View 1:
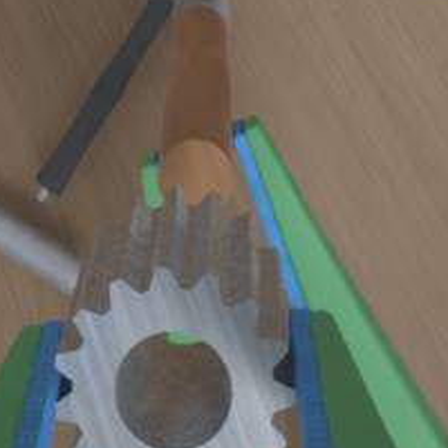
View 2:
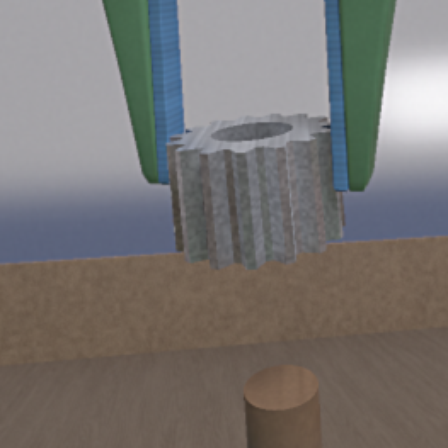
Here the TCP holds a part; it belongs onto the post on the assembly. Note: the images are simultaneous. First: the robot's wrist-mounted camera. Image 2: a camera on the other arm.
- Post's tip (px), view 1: (195, 178)
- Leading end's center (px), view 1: (182, 291)
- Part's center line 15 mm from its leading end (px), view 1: (174, 383)
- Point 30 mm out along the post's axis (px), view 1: (190, 314)
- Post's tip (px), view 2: (281, 386)
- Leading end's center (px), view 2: (261, 234)
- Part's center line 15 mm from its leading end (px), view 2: (252, 138)
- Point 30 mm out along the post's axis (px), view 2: (268, 198)
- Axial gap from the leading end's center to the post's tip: 24.6 mm
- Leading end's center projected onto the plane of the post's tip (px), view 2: (271, 388)
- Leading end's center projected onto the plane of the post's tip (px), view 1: (187, 184)

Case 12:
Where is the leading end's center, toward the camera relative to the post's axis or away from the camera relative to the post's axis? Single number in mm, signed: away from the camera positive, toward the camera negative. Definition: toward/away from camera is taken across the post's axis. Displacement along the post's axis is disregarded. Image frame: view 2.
-0.3

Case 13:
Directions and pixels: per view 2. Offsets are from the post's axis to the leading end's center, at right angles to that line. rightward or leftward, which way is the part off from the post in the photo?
leftward

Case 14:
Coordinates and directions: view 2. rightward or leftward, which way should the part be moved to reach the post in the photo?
rightward
